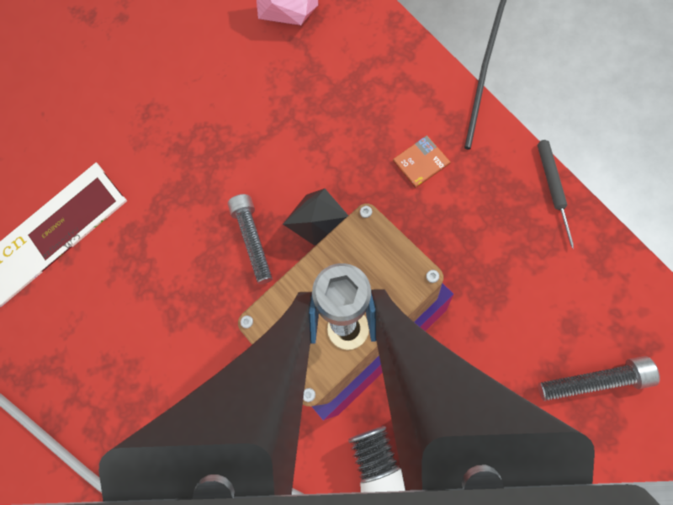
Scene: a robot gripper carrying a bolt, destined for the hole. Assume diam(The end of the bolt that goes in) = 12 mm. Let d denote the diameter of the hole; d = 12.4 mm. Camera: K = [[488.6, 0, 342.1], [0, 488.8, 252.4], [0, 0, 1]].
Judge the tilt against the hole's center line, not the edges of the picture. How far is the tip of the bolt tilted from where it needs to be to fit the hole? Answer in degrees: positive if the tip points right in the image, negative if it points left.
-7°
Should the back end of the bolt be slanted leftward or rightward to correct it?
It should be slanted leftward.
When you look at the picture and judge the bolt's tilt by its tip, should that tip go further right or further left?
The tip should go further right.
